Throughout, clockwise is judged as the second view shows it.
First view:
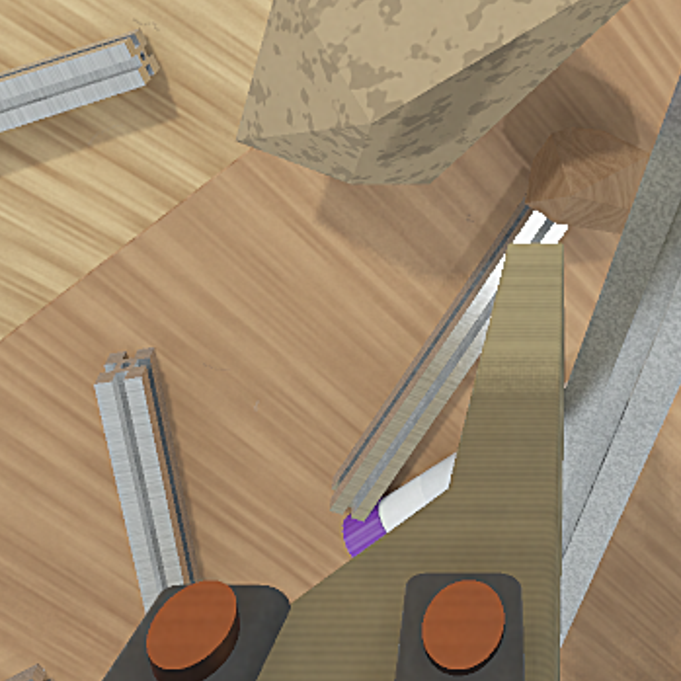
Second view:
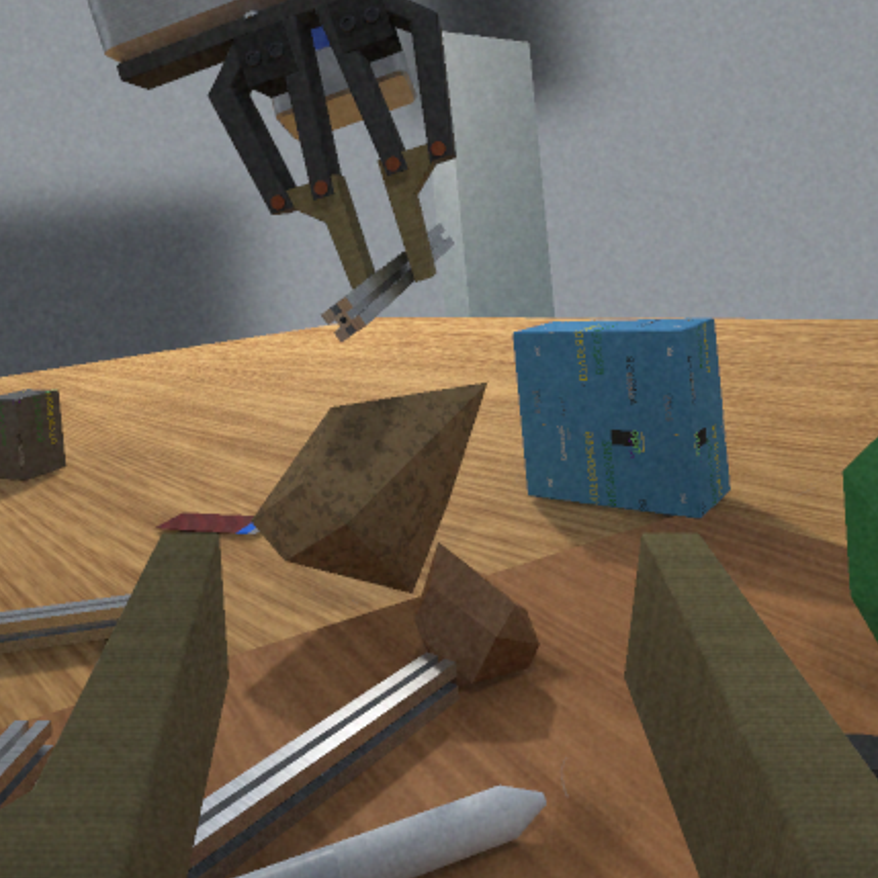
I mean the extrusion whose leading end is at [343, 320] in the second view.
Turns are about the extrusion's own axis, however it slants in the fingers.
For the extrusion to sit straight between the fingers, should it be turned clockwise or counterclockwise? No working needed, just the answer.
Clockwise
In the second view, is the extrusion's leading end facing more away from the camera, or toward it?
Toward
